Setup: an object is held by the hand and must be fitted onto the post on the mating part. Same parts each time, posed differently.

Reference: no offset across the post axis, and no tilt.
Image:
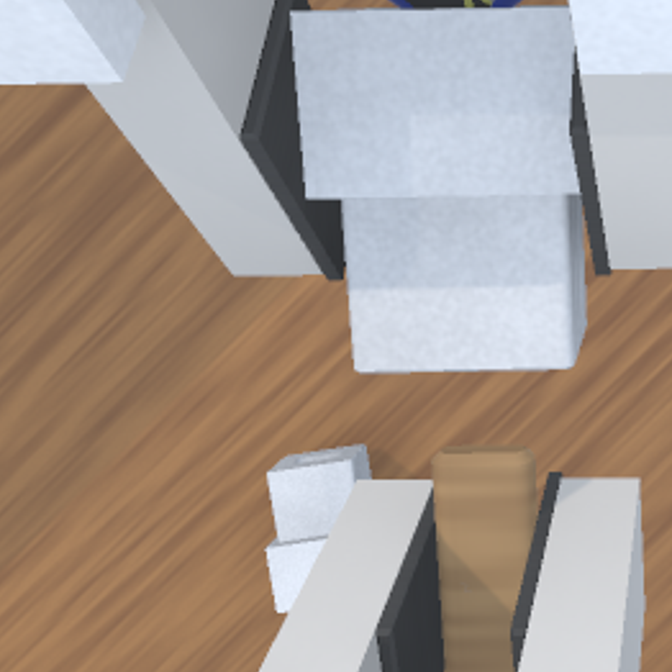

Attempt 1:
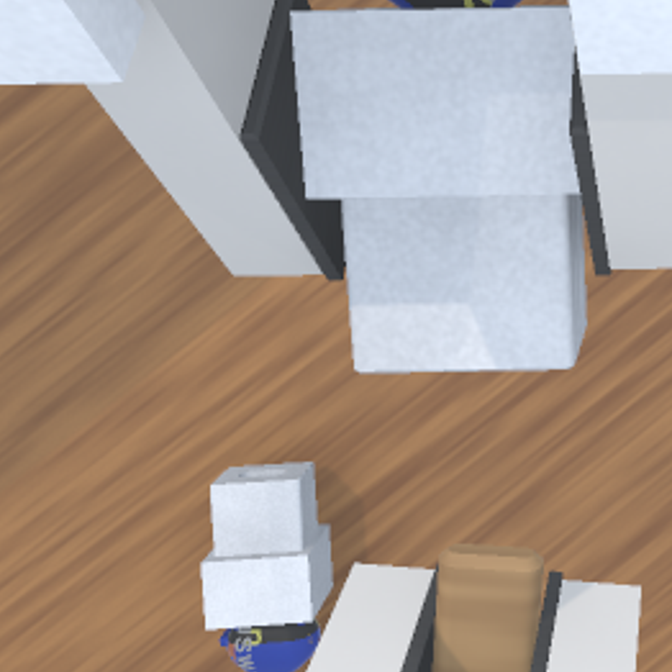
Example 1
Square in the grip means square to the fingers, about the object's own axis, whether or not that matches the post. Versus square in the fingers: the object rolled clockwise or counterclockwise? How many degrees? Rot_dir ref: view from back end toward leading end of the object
0.0 degrees
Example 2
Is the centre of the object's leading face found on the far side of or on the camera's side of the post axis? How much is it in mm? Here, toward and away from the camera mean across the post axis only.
far side, 3.6 mm
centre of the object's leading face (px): x=477, y=348
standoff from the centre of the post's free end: 20.3 mm

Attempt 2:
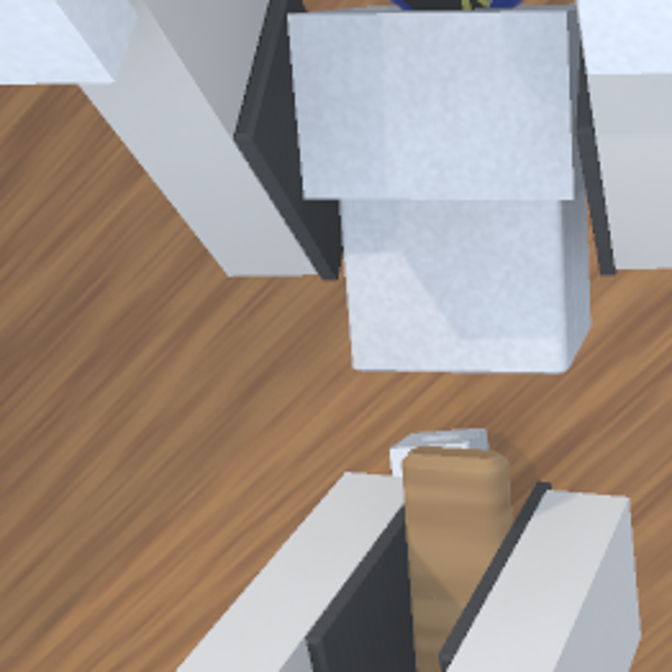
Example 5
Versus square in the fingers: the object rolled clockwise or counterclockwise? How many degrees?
clockwise, 4.5 degrees
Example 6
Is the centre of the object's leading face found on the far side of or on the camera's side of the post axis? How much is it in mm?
far side, 6.7 mm
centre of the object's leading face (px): x=478, y=348
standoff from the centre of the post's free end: 8.0 mm

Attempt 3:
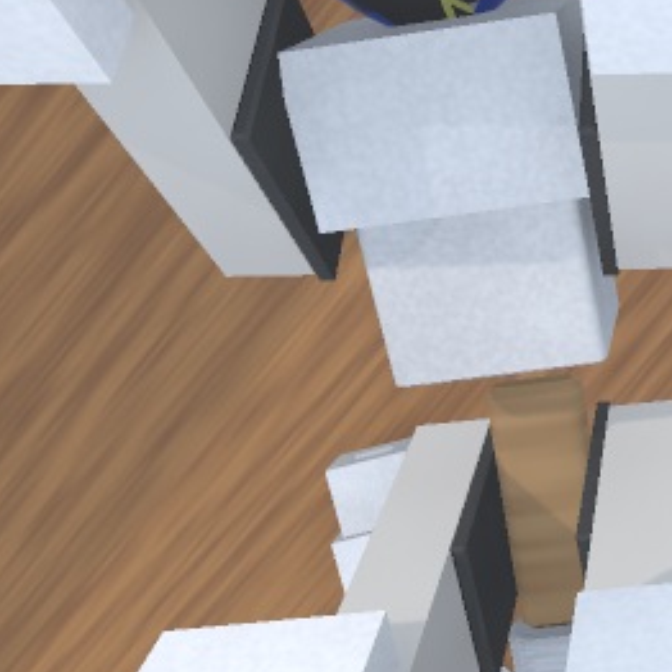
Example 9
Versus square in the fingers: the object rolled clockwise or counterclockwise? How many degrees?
clockwise, 1.8 degrees
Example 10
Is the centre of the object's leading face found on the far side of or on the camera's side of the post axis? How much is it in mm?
camera's side, 5.4 mm
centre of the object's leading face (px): x=513, y=344
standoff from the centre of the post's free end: 6.0 mm

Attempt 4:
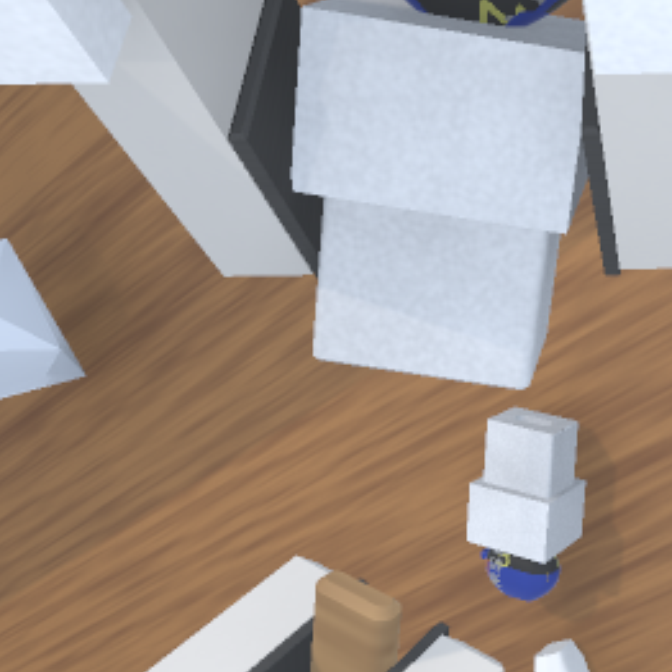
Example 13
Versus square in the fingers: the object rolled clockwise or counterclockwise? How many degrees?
clockwise, 0.5 degrees
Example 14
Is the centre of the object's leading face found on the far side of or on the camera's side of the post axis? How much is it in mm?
far side, 0.5 mm
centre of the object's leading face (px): x=436, y=345
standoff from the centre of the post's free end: 28.6 mm

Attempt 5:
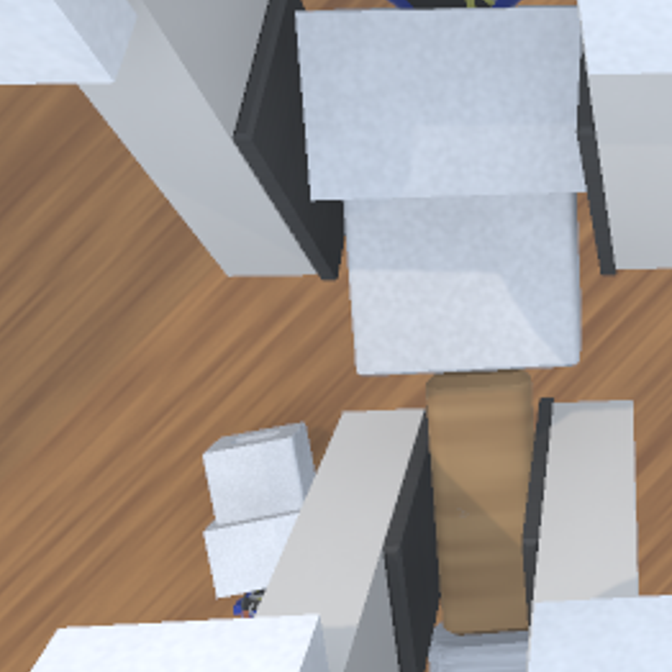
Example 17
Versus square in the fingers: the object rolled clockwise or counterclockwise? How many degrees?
counterclockwise, 4.9 degrees
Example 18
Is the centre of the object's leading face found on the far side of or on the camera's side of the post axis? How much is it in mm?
camera's side, 0.1 mm
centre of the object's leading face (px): x=476, y=348
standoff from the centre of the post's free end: 2.5 mm

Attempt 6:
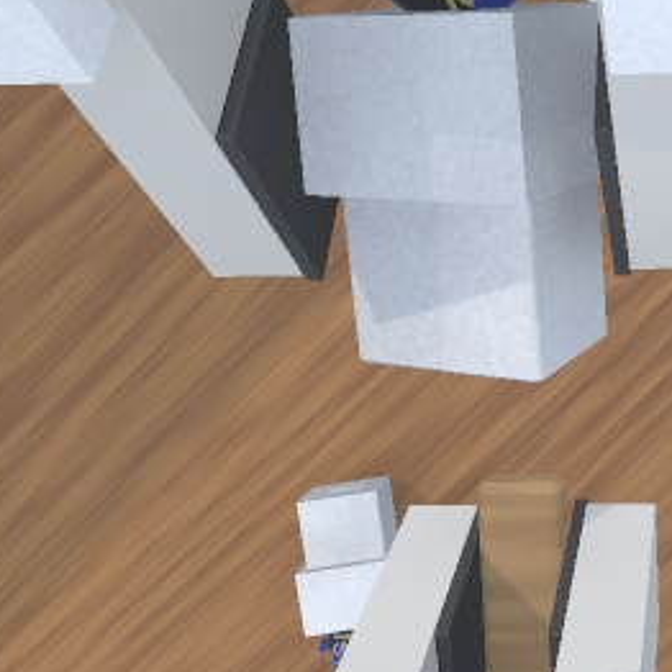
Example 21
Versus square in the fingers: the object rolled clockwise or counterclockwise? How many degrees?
clockwise, 22.6 degrees
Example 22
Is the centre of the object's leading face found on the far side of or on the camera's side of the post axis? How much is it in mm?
camera's side, 16.4 mm
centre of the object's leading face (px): x=486, y=347
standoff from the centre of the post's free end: 21.3 mm
